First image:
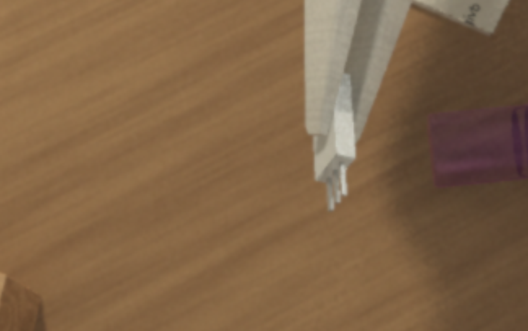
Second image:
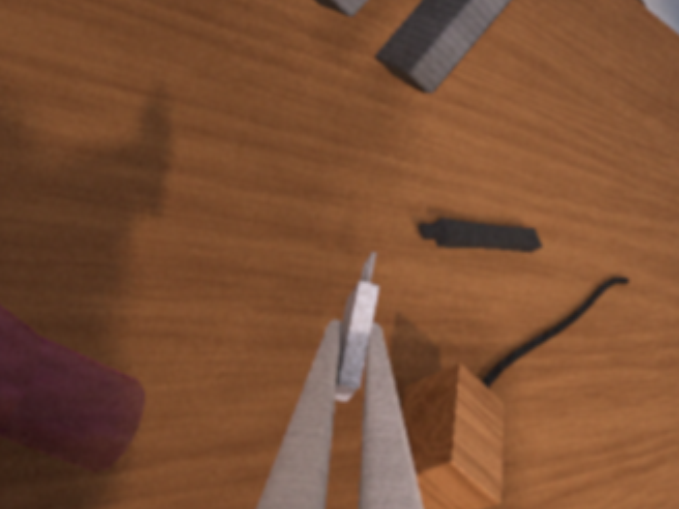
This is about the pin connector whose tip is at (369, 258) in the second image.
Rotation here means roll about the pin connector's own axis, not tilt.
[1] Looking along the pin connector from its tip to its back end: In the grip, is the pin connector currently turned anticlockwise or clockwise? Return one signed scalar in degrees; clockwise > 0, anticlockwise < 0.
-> -13.6
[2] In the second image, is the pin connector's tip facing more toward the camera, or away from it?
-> Away
